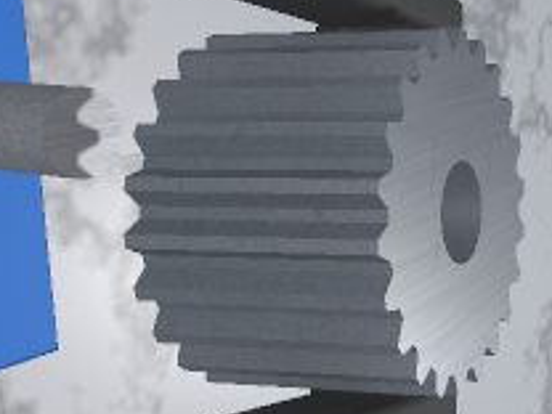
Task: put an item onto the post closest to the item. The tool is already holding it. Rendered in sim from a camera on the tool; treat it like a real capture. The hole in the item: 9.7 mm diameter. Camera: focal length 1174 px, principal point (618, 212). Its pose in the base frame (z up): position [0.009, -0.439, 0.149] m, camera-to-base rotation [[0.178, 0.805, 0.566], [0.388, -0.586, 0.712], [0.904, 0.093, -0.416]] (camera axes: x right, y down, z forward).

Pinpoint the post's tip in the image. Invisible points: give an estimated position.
(83, 133)

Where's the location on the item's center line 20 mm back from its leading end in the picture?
(426, 211)

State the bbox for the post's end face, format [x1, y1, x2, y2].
[43, 86, 120, 179]

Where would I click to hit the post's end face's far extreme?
(120, 138)

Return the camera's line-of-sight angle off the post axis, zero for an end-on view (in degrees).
40.7 deg

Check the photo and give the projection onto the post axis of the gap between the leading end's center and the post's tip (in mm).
17 mm

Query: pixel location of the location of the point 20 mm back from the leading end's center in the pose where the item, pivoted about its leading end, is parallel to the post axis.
(408, 228)

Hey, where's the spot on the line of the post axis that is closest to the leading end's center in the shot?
(214, 145)

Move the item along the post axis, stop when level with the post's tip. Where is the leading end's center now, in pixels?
(111, 193)

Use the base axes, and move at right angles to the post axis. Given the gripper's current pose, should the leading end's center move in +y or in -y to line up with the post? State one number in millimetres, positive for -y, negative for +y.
0

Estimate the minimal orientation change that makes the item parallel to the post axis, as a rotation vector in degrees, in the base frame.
[10, -2, 0]

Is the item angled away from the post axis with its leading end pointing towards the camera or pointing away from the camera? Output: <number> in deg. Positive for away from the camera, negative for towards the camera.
-9.2

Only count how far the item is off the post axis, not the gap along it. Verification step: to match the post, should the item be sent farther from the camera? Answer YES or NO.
NO

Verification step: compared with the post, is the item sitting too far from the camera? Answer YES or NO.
YES

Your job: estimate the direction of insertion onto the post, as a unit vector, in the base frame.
[0.00, 0.00, -1.00]

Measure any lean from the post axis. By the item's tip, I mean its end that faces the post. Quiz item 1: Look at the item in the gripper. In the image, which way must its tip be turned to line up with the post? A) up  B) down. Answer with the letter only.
A

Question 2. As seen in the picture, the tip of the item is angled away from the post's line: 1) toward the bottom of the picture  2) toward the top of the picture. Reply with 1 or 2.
1
